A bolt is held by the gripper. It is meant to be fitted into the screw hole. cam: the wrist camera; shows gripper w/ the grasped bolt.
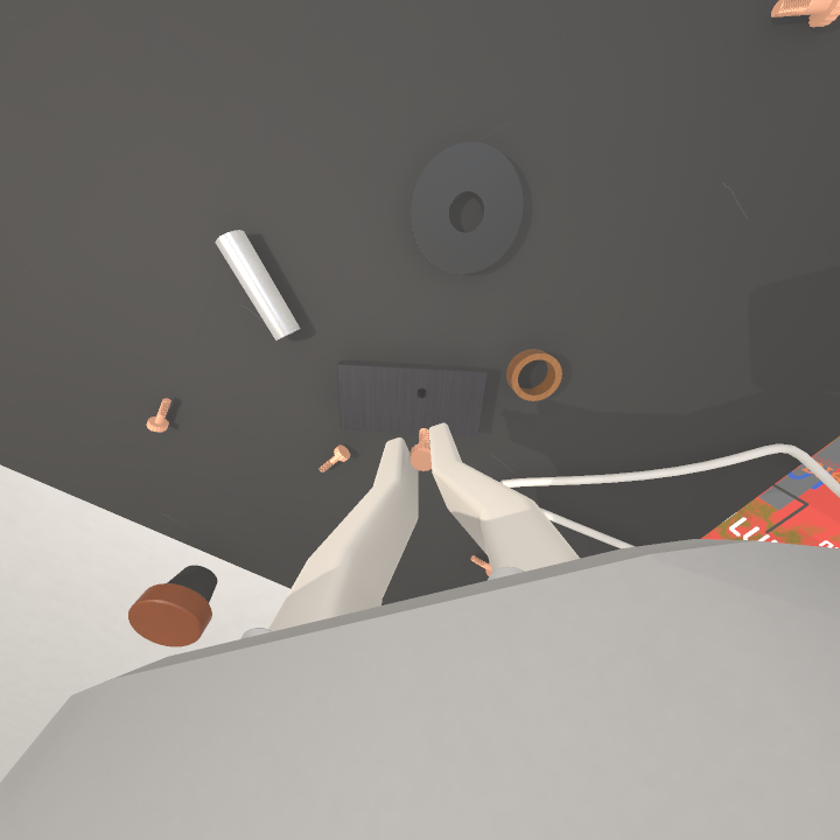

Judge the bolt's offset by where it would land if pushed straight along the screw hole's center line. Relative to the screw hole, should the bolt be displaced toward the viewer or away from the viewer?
Toward the viewer
